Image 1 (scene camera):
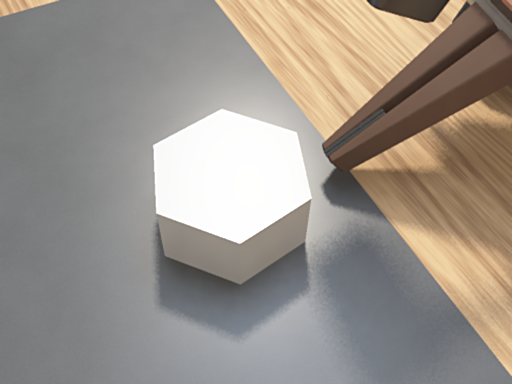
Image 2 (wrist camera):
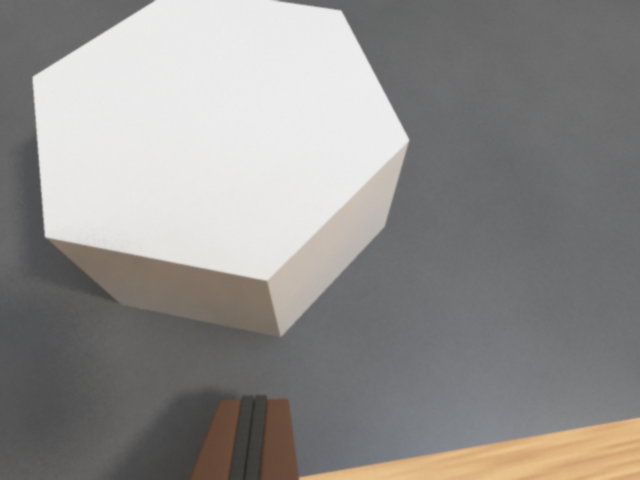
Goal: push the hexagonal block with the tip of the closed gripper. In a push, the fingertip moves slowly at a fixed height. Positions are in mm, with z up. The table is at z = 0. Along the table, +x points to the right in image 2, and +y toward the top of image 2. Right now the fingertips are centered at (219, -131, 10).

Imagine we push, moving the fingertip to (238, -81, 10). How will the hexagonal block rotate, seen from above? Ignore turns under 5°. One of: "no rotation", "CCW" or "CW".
CCW

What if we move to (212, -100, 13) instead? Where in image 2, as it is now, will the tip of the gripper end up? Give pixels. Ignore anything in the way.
(227, 258)
